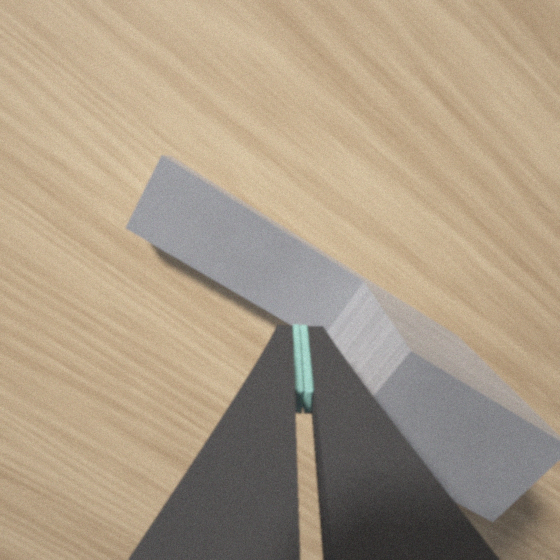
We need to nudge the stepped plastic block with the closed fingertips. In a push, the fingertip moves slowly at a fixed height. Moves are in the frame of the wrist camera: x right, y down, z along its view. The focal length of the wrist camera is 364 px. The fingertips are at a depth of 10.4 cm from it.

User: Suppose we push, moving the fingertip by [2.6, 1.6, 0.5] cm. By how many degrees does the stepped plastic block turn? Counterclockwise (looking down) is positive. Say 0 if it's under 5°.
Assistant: 0
